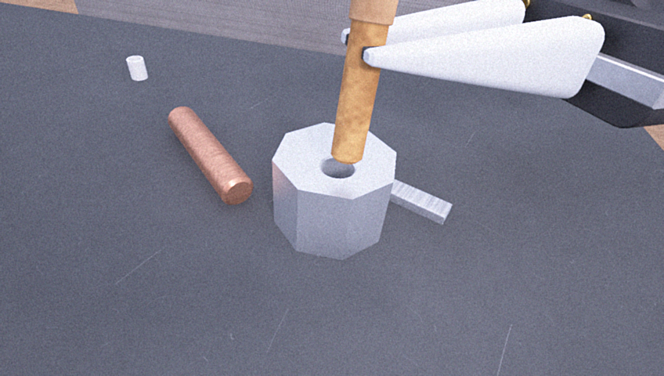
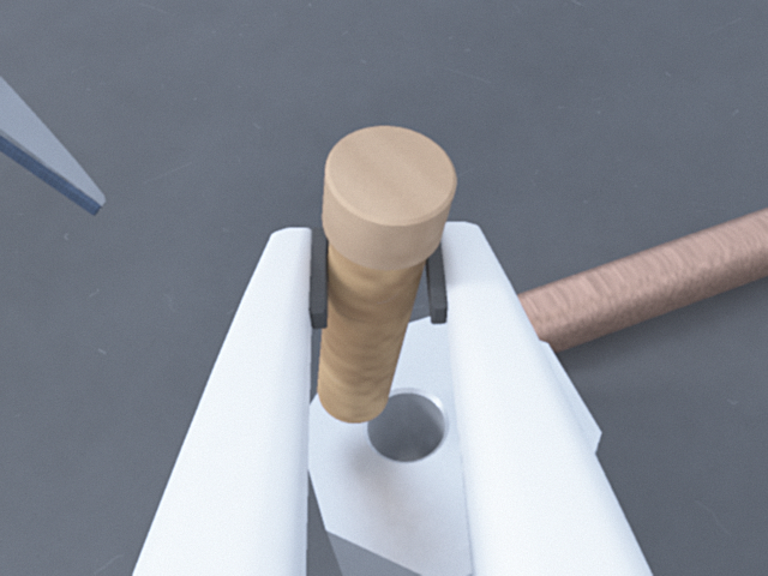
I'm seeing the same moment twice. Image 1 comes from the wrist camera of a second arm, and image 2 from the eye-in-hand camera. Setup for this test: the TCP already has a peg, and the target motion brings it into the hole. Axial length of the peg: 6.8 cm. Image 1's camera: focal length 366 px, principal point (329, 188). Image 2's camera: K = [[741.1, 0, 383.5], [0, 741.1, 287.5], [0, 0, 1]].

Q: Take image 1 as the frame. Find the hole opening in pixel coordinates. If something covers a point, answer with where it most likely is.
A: (337, 166)

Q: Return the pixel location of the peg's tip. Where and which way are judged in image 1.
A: (345, 159)

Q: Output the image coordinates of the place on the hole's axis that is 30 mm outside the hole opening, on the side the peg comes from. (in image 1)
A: (344, 112)

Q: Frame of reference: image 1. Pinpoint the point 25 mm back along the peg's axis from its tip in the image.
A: (355, 105)

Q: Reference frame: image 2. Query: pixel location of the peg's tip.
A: (352, 394)

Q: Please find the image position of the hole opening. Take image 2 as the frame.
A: (405, 424)

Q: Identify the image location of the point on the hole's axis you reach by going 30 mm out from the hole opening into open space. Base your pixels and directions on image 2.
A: (394, 341)

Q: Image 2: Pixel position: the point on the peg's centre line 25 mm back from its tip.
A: (363, 334)

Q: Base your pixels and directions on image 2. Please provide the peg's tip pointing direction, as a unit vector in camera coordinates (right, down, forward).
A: [-0.11, 0.55, 0.83]

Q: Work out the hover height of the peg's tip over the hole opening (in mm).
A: 11.9

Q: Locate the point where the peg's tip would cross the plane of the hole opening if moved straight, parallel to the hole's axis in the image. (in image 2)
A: (359, 424)

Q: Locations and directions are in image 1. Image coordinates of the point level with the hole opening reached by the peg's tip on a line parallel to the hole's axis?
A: (343, 179)

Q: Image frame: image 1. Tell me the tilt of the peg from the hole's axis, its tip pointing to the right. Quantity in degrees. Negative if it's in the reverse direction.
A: -3

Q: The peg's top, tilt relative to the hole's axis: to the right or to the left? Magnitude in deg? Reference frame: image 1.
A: 3° right

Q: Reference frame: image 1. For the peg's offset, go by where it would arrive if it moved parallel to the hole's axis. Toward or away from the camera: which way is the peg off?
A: Toward the camera

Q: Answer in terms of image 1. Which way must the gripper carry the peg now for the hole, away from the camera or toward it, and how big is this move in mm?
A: Away from the camera, 9.6 mm.

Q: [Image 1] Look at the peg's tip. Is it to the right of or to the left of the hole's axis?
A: right

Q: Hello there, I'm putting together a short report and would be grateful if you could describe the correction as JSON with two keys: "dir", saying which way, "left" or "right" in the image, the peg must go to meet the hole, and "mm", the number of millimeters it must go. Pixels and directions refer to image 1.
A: {"dir": "left", "mm": 3.3}

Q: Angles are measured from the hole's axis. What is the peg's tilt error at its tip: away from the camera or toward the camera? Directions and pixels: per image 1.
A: The tip is off by 13° toward the camera.

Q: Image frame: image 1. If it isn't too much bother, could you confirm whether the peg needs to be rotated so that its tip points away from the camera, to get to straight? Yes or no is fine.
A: Yes
